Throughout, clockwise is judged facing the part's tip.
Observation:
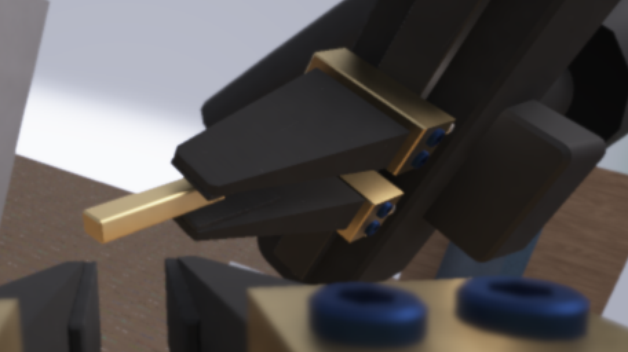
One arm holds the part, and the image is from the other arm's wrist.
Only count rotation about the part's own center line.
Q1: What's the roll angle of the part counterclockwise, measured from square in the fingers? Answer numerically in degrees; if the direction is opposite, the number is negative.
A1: 23
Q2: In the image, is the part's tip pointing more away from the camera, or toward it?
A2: toward
